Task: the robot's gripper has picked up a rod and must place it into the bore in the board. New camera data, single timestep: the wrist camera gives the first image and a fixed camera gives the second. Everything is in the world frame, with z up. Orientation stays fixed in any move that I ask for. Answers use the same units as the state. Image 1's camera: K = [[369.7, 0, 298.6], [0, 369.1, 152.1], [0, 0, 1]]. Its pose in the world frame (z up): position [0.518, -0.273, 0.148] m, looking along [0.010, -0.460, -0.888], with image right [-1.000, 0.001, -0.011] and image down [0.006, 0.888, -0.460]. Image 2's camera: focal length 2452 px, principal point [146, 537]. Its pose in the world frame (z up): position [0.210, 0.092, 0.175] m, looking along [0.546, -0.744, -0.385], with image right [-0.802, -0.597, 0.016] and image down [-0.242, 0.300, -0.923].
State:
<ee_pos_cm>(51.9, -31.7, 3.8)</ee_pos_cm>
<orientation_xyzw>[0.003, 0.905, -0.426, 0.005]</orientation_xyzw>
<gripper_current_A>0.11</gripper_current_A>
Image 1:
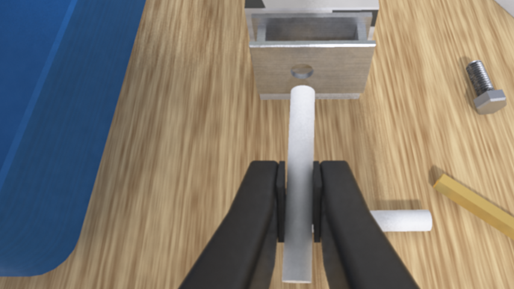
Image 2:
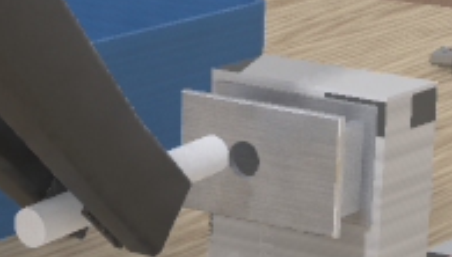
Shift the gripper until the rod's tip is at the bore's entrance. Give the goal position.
(51.9, -32.9, 3.4)
